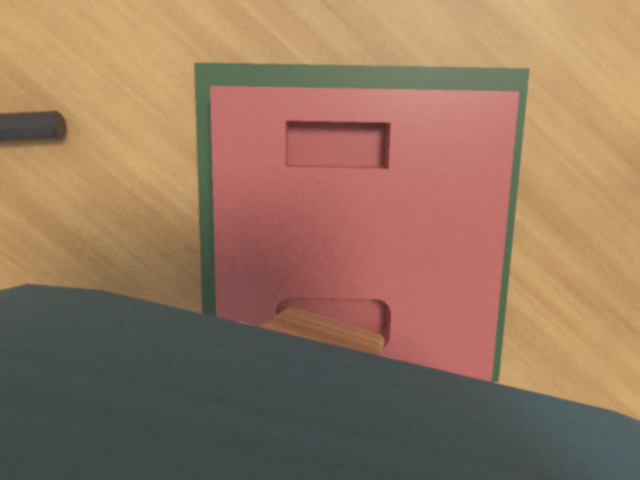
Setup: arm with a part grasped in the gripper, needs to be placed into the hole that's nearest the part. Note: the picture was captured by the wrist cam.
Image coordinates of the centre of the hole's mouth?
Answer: (333, 324)
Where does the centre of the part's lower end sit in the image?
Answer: (330, 339)
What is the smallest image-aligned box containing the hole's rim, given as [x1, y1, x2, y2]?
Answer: [275, 297, 391, 351]
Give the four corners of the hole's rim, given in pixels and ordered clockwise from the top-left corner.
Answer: (275, 297), (391, 299), (389, 351), (275, 349)
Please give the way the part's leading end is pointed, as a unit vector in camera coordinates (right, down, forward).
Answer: [0.20, -0.04, 0.98]
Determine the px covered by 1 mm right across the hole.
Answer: 3.8
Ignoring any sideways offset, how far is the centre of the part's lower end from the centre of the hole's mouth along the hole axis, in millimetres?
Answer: 10.2 mm
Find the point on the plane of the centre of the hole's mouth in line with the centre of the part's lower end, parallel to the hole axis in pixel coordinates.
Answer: (329, 323)
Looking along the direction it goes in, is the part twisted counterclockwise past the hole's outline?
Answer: No.
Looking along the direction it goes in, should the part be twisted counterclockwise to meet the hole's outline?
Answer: Yes.
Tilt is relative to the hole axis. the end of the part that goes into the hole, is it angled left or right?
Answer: right
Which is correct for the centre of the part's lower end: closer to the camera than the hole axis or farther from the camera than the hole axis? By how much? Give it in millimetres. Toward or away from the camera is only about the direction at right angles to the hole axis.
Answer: closer, 0.3 mm
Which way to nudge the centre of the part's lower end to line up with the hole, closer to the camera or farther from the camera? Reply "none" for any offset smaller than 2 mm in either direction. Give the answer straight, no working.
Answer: none
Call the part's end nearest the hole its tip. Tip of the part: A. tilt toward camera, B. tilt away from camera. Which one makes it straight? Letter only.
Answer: A
